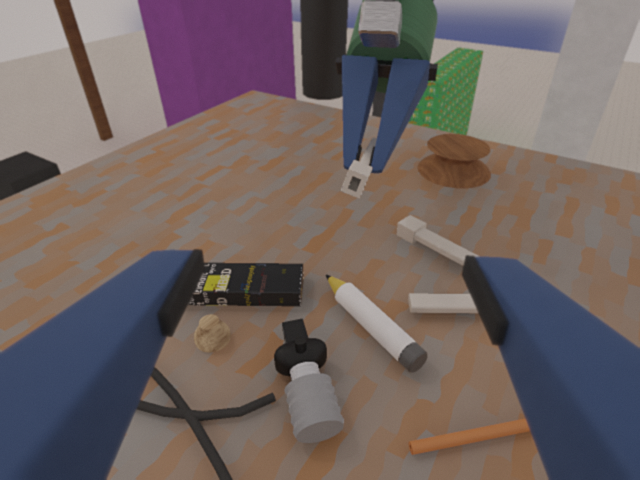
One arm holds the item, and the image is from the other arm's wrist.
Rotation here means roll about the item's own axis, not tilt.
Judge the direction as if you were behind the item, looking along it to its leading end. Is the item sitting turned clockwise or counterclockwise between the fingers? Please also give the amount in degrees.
Counterclockwise, 17.0 degrees

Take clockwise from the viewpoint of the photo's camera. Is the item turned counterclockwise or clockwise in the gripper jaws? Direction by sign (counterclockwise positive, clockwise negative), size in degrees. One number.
-17.0

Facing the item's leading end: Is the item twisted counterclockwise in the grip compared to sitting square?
No
